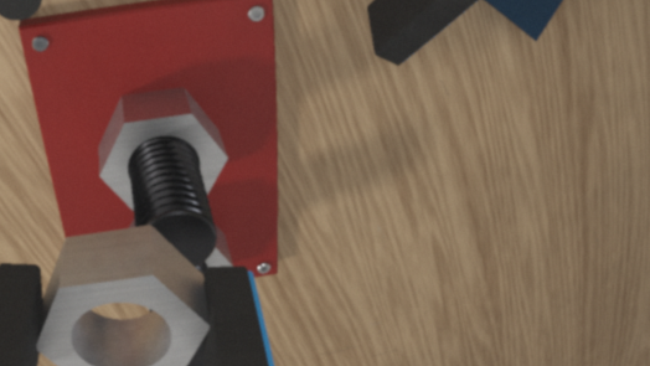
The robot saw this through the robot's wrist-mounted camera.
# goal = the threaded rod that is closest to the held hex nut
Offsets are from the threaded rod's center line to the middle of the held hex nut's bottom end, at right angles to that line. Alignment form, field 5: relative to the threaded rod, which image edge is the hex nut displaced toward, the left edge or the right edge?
Left edge
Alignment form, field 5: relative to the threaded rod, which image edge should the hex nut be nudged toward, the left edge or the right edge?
Right edge
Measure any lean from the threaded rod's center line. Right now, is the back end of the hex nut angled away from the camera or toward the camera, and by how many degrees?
Toward the camera, 3 degrees
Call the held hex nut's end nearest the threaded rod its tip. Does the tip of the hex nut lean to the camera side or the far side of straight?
It leans to the far side, by 3°.
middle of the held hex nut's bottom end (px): [122, 286]
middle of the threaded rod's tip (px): [177, 244]
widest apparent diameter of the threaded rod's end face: 75 px
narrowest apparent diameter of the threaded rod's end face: 57 px
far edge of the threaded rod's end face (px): [180, 271]
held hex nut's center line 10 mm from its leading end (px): [121, 316]
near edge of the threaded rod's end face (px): [175, 214]
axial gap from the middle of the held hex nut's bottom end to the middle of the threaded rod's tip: 12 mm
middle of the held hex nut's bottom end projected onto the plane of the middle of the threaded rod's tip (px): [119, 251]
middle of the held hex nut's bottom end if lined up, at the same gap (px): [183, 278]
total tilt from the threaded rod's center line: 4°
